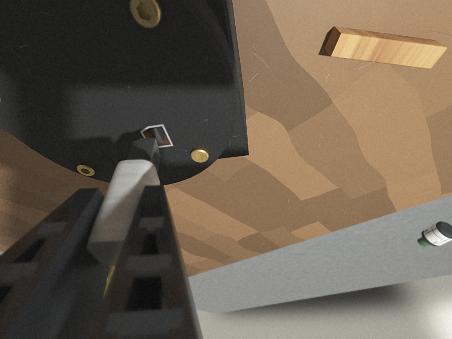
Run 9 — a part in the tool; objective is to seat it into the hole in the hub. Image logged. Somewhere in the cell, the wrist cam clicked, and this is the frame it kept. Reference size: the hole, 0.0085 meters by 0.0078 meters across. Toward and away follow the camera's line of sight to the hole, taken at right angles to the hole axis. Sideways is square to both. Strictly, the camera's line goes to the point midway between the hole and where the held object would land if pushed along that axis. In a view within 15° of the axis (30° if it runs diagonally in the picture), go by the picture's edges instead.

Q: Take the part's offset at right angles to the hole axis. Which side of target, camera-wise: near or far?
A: Near.

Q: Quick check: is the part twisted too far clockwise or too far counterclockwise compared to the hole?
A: clockwise

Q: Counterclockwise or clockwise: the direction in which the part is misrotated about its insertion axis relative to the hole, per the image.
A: clockwise

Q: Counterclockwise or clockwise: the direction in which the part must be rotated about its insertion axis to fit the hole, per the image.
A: counterclockwise

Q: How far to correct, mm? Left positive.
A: -1.7 mm

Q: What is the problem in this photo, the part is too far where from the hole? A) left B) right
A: A

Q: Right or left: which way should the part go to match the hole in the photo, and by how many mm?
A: Right, 1.7 mm

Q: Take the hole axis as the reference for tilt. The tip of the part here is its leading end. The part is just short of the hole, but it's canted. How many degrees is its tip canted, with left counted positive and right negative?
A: +3°

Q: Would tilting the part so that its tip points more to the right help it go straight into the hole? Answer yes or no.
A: yes

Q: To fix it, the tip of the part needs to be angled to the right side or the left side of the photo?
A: It needs to be angled to the right side.

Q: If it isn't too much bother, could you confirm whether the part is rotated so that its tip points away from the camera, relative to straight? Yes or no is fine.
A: Yes

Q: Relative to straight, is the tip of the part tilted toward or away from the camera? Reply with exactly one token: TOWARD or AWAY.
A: AWAY
